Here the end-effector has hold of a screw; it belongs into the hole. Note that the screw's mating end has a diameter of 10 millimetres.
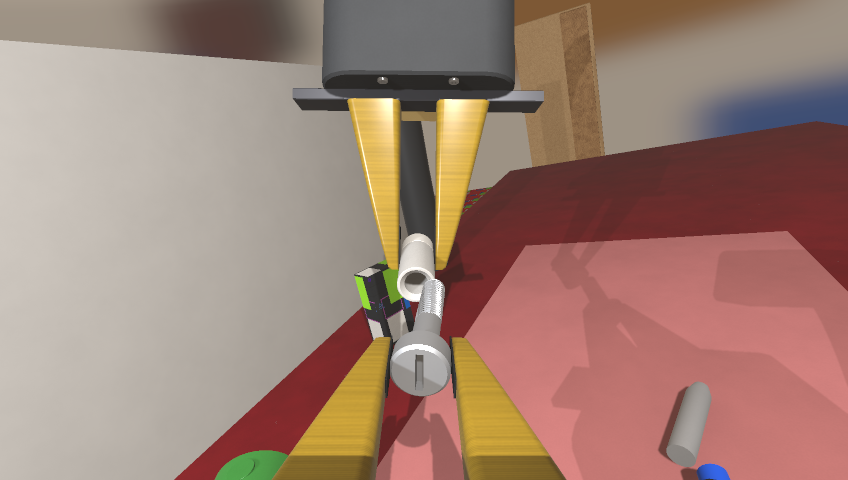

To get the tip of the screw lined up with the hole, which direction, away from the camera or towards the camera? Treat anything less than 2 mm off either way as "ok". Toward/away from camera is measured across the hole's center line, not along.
ok

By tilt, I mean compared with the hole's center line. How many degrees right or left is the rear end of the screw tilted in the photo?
5.9° left.

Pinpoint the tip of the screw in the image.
(433,288)

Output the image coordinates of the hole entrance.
(416,285)

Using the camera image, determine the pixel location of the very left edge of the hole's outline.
(404,285)

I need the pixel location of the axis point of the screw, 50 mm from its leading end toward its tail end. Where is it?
(421,358)

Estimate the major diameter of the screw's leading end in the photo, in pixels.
22 px

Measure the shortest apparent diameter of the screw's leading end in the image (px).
20 px

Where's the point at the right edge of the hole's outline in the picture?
(428,285)

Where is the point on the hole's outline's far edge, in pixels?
(416,296)

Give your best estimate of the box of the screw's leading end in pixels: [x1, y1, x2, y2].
[423, 278, 444, 298]

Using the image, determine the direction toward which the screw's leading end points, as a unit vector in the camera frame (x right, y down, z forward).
[0.10, -0.33, 0.94]

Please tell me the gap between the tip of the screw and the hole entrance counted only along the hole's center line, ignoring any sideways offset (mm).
4.3 mm

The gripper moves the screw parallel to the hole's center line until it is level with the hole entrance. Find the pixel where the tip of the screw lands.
(433,284)

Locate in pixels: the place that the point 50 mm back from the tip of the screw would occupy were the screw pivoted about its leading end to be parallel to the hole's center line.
(437,358)
